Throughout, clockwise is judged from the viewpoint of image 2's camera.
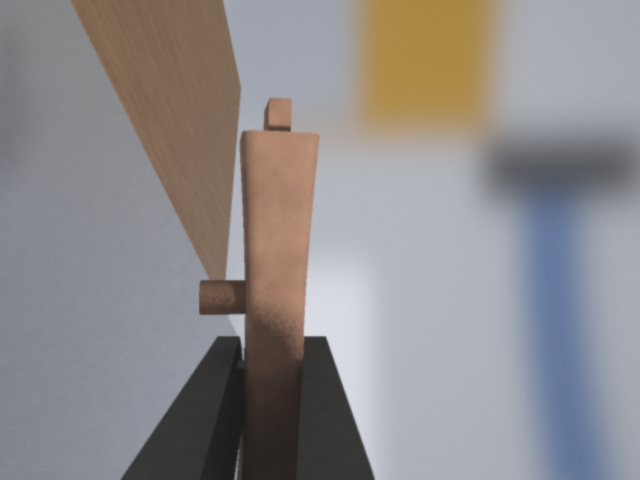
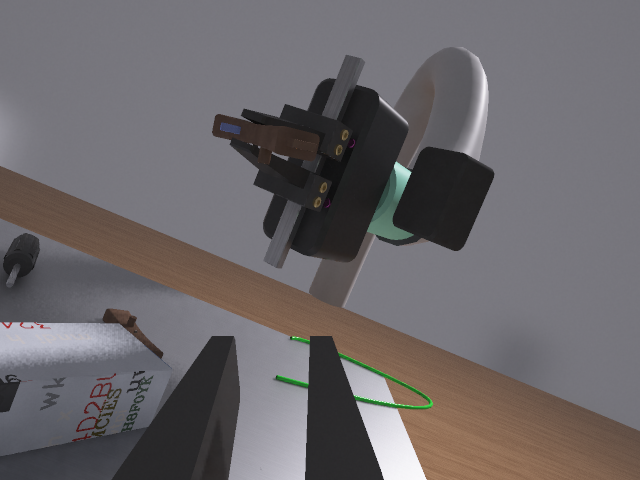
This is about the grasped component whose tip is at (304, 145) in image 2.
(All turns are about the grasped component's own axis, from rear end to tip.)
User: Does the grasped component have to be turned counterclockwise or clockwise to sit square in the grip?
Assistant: clockwise
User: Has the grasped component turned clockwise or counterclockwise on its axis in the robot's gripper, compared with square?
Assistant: counterclockwise
